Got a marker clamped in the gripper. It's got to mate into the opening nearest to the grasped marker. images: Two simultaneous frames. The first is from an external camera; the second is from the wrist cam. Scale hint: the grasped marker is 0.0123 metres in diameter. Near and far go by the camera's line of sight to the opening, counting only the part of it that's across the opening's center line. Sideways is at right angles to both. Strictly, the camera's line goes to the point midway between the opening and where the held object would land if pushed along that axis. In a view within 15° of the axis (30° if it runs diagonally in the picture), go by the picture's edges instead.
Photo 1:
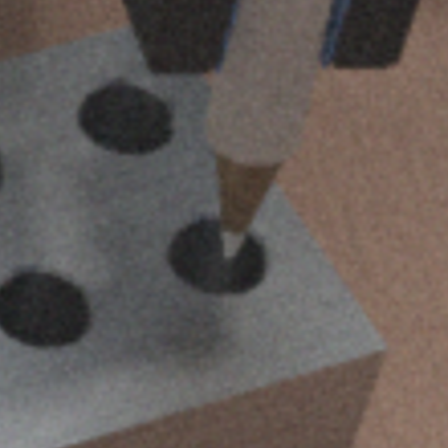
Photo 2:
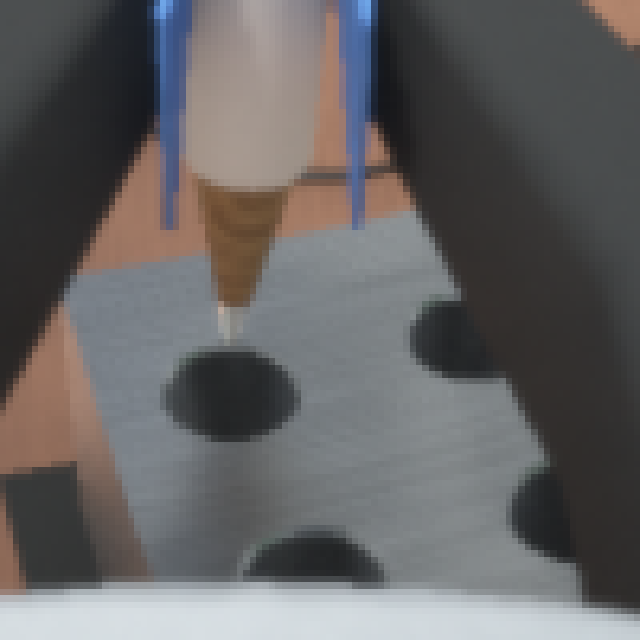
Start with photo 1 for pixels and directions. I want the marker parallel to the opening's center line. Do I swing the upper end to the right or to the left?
right

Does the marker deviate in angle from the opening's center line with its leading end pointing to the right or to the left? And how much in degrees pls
right, 3 deg
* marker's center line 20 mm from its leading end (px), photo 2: (242, 196)
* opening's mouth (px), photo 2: (231, 390)
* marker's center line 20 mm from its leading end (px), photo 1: (248, 159)
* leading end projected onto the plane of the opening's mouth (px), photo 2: (231, 367)
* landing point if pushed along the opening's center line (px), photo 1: (223, 274)
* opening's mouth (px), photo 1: (217, 254)
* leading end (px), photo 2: (230, 340)
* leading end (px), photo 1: (229, 255)
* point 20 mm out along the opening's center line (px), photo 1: (245, 159)

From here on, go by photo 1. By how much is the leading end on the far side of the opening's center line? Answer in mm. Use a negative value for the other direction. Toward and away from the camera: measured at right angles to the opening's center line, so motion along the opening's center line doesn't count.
-3

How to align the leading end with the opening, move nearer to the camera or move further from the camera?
further
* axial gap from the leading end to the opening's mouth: 4 mm

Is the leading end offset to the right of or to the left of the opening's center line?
right
